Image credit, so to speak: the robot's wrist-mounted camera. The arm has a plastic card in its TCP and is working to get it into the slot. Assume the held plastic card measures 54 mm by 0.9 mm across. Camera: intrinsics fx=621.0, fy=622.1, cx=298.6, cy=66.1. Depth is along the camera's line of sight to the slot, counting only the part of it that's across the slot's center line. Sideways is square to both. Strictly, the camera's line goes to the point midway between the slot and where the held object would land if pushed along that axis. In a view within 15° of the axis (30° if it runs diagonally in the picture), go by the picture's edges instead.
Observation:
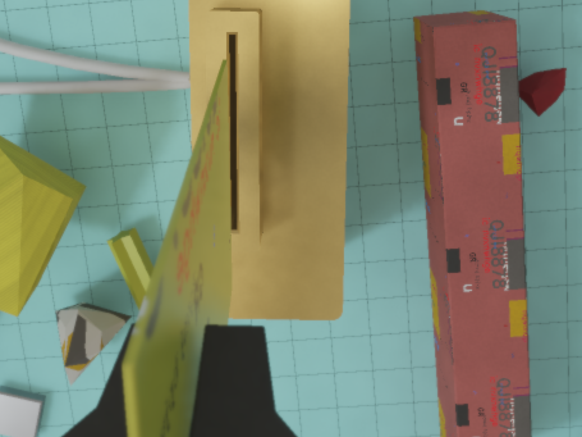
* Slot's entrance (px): [233, 135]
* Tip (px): [227, 178]
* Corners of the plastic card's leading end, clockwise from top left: [223, 65], [227, 65], [232, 280], [228, 280]
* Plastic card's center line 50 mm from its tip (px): [200, 337]
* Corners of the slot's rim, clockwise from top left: [228, 36], [235, 37], [237, 229], [230, 229]
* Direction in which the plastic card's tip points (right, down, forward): [-0.03, -0.27, 0.96]
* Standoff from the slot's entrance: 32.9 mm
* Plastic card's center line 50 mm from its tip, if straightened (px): [180, 302]
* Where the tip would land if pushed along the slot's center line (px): [243, 136]
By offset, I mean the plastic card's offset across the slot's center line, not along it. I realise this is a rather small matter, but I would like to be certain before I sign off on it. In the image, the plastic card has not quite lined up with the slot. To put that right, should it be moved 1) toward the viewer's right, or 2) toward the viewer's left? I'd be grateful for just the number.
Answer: 2
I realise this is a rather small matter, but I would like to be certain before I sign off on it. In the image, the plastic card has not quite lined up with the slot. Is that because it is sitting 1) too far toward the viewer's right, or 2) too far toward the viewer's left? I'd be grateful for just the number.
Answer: 1
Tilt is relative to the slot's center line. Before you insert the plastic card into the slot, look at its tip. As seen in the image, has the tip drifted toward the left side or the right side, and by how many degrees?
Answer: The left side, 5 degrees
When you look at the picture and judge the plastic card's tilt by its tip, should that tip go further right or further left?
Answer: The tip should go further right.
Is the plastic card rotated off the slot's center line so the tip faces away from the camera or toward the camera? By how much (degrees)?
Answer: Toward, 5°
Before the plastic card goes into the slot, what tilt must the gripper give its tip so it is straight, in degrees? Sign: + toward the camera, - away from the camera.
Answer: -5°
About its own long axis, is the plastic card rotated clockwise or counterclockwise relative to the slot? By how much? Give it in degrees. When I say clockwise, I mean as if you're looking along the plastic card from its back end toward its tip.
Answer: 0°
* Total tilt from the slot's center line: 7°
